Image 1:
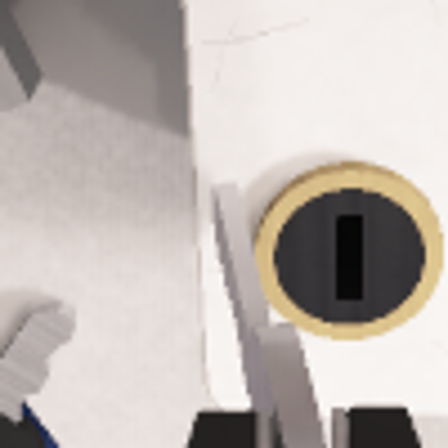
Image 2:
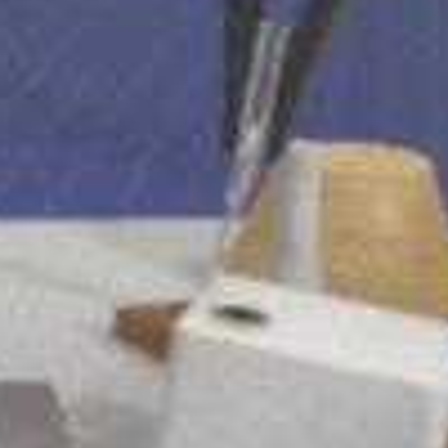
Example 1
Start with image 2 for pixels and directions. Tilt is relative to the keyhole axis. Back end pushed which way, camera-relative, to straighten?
Away from the camera.
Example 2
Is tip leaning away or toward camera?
away
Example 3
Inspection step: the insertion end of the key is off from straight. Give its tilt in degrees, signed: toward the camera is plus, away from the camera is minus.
-9.4°
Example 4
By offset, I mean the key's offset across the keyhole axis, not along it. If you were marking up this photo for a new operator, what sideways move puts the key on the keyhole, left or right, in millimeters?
Right, 10.4 mm
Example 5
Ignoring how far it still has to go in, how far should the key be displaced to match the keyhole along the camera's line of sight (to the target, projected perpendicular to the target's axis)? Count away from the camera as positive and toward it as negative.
-8.7 mm
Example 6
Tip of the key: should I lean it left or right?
Right.
